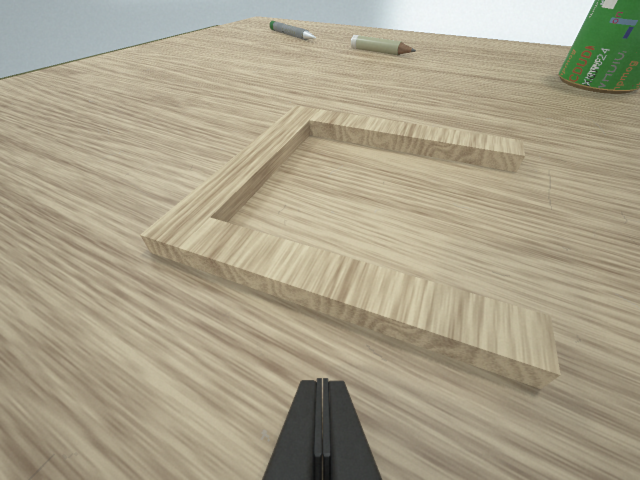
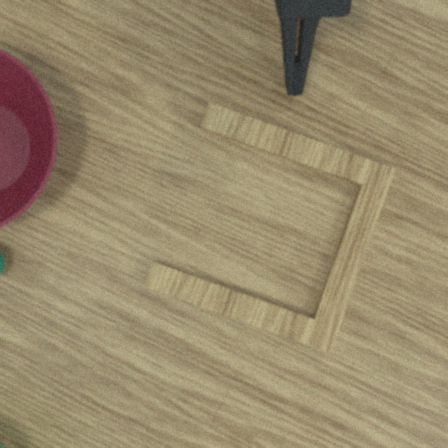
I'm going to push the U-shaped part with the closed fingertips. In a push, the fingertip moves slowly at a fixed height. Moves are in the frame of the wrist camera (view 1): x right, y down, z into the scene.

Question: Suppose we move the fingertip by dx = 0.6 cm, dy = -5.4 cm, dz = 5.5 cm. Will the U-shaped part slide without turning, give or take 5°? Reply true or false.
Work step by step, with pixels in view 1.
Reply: The push goes from (322, 404) to (334, 232).
In view 1, it goes mostly up.
The center of mass is at (334, 180).
The push's line passes through the center of mass.
Pushing up, through the center of mass, slides it with almost no turn.
Answer: true

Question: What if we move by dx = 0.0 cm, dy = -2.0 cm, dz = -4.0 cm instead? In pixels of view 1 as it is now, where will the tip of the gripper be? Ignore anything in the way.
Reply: (324, 419)
